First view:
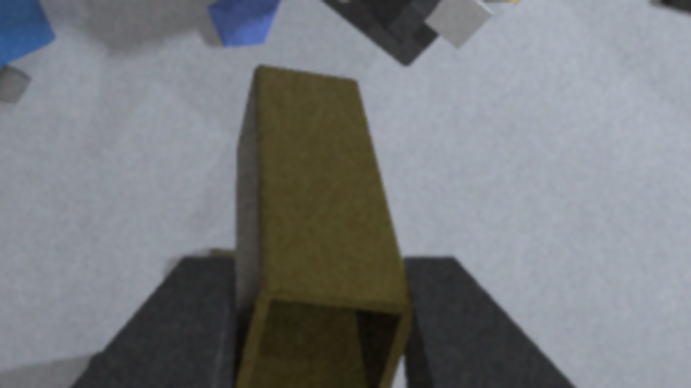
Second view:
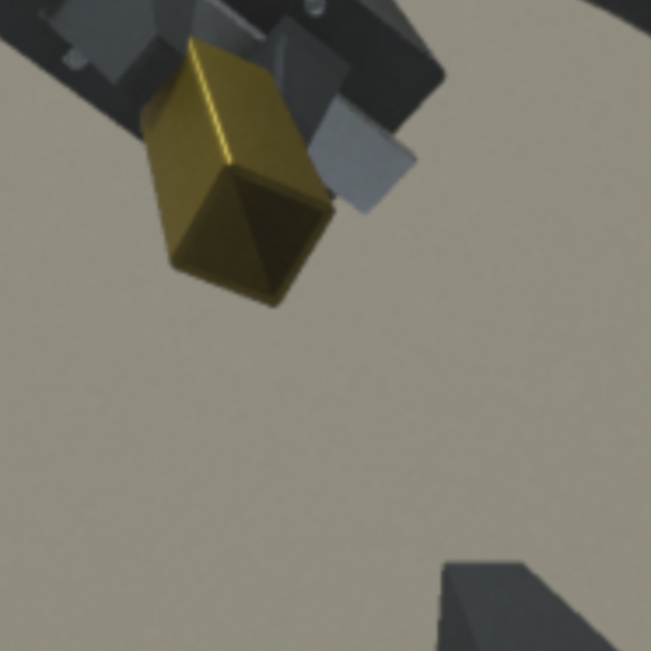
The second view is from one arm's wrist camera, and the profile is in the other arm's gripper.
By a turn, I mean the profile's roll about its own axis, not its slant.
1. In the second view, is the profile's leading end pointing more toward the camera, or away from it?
toward
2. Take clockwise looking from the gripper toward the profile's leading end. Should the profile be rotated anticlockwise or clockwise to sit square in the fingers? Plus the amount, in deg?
anticlockwise, 12°
